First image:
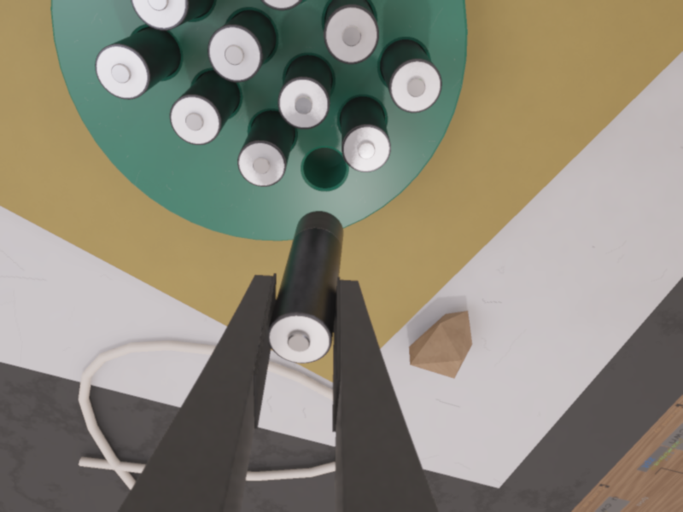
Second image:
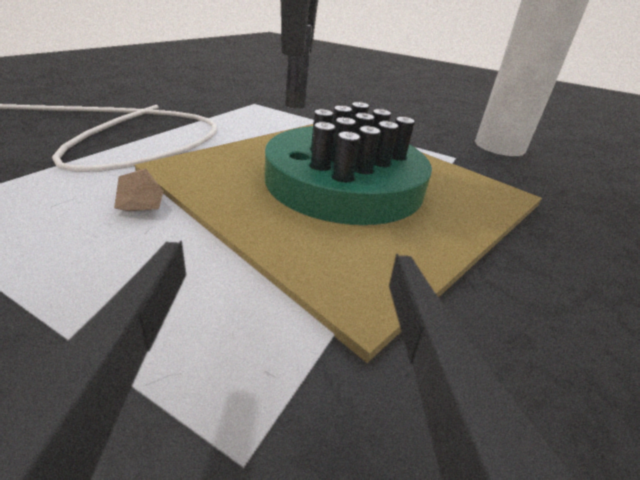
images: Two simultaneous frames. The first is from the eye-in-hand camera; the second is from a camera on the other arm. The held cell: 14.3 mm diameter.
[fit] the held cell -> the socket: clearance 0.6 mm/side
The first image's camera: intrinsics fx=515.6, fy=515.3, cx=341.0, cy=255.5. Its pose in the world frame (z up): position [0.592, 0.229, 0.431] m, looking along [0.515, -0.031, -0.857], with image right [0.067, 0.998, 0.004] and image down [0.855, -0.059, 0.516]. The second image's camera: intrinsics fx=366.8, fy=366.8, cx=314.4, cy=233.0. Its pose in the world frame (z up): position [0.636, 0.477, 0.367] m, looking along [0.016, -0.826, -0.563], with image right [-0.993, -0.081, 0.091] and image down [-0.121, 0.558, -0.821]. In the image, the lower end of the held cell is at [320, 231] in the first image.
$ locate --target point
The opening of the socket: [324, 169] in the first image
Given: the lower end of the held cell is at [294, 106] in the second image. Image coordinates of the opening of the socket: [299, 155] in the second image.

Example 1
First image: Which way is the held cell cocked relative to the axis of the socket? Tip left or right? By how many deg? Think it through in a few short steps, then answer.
Tip at [320, 231]
50 mm back along its center line: [299, 339]
If it were straight, that would be at [312, 340]
The difference has a component of 13.6 px left
At about 4.61 px/mm, that's 13.6 / 4.61 = 3.0 mm
Its tail end leans asin(3.0 / 50) = 3° that way, so its tip points right
Final answer: Right, 3°

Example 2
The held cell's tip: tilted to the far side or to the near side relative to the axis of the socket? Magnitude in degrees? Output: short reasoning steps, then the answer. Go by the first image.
If it were straight, the held cell would be seen about 28° from end-on
It's seen about 29° from end-on
Its tail end leans 29 - 28 = 1° to the far side, so its tip points to the near side
Final answer: Near side, 1°

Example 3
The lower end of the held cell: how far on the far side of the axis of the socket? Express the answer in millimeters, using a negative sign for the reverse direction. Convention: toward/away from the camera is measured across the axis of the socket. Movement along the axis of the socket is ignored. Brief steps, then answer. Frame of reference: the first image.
The first image: tip at [320, 231], socket at [324, 169]
The second image: tip at [294, 106], socket at [299, 155]
Let g be the gap along the axis, d the offset away from the first image's camera, and s the offset to the right in the first image
s ≈ -0.2 mm
In the first image it looks 18.5 mm out along the axis: 0.37 g + 0.93 d = 18.5
In the second image it looks 33.1 mm out along the axis: 0.92 g + 0.09 d - 0.37 s = 33.1
Solving: g = 35.3 mm, d = 5.8 mm
Final answer: +5.8
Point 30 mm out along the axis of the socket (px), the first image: [322, 206]
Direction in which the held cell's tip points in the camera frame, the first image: [0.05, -0.51, 0.86]
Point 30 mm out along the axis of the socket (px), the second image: [302, 115]
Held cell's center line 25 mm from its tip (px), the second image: [297, 67]
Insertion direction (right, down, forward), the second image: [-0.09, 0.82, 0.56]
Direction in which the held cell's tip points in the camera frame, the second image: [-0.10, 0.85, 0.51]
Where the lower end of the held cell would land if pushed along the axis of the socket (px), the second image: [292, 154]
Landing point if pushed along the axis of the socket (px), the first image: [323, 184]

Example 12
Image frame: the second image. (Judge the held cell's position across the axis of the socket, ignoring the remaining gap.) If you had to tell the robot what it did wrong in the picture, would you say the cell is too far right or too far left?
I'd say it's too far left.

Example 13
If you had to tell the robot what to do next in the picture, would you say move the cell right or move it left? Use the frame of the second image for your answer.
I'd say move it right.
